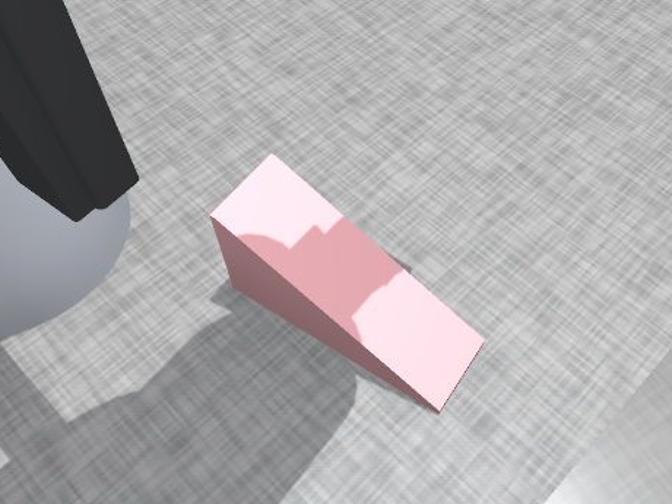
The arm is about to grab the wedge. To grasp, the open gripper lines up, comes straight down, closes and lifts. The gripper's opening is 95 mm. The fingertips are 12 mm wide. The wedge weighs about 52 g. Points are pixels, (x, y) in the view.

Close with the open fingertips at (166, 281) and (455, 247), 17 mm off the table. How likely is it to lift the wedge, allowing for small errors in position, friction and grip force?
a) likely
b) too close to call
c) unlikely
b
